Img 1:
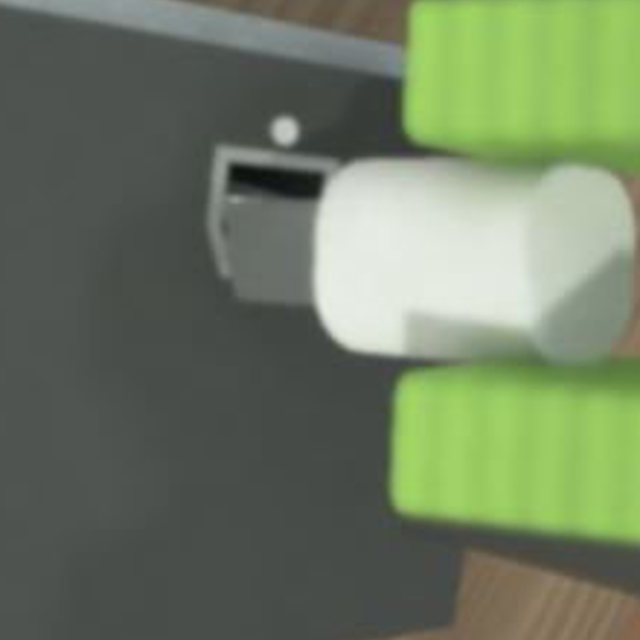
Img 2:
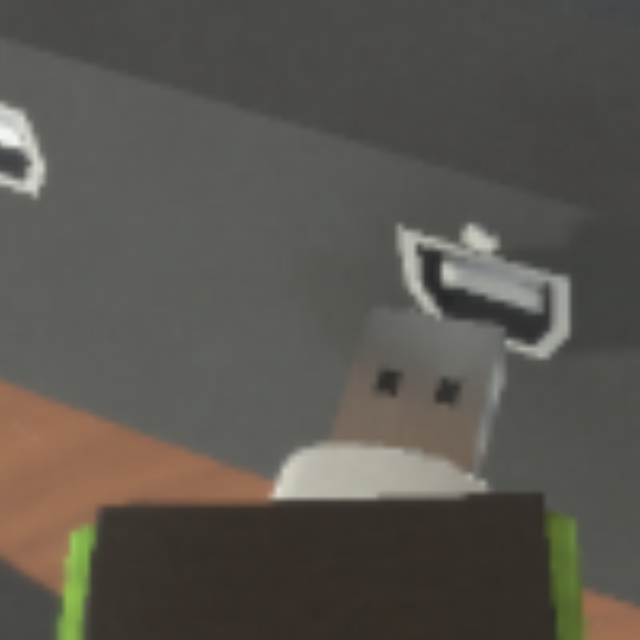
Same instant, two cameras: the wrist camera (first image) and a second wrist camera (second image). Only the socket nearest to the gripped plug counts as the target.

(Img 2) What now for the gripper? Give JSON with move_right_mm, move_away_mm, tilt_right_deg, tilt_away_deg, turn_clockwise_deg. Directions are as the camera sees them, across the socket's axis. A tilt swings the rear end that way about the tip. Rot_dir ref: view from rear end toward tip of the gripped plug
{"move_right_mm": 1.2, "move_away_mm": -2.8, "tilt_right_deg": -8, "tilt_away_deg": 12, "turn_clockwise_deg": 0}
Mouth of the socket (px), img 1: (272, 216)
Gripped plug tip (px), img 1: (267, 251)
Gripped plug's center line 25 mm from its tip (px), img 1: (523, 262)
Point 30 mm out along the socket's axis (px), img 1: (511, 298)
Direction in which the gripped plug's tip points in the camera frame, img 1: [-0.82, -0.06, 0.56]
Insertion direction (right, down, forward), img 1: [-0.69, -0.23, 0.69]
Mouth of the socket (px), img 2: (486, 298)
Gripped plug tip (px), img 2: (440, 352)
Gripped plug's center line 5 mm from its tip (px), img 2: (422, 416)
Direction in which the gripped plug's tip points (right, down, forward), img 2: [0.25, -0.68, 0.69]
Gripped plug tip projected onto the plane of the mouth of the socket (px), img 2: (460, 310)
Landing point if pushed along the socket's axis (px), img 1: (246, 244)
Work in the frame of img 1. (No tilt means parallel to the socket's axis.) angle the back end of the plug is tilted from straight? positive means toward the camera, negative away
-8°
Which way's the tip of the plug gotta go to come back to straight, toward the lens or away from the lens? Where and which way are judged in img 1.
Away
